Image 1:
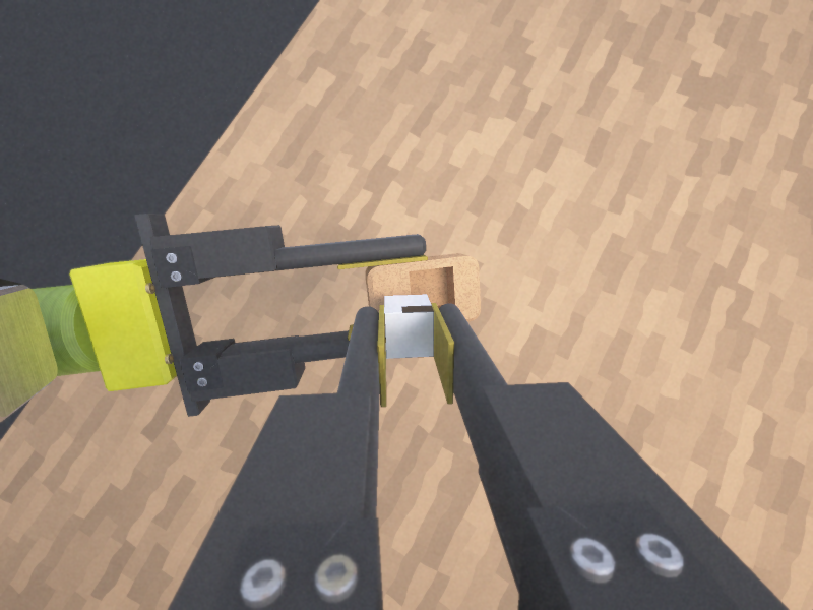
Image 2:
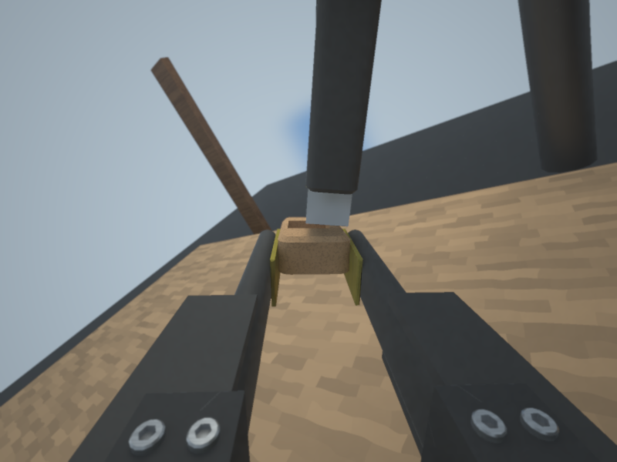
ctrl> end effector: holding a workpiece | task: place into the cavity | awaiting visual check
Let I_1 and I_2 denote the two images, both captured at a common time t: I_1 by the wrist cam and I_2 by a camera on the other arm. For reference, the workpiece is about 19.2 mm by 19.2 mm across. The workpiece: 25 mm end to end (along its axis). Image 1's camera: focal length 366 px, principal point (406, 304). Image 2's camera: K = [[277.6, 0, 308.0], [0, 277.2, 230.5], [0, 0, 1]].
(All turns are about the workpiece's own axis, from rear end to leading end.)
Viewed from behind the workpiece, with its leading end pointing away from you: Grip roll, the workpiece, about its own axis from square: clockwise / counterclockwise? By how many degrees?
0°

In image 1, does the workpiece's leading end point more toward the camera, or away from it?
away
